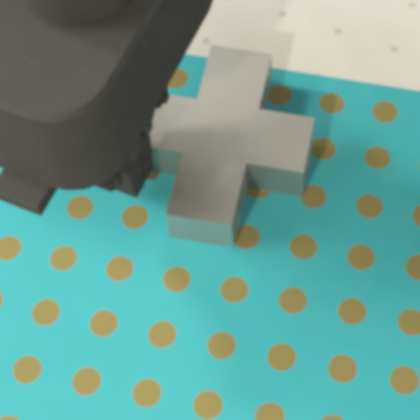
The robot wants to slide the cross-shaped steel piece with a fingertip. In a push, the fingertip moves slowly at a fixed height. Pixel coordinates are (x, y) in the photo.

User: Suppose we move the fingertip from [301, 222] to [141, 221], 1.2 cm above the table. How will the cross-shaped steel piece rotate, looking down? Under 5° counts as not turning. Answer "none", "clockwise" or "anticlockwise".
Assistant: clockwise
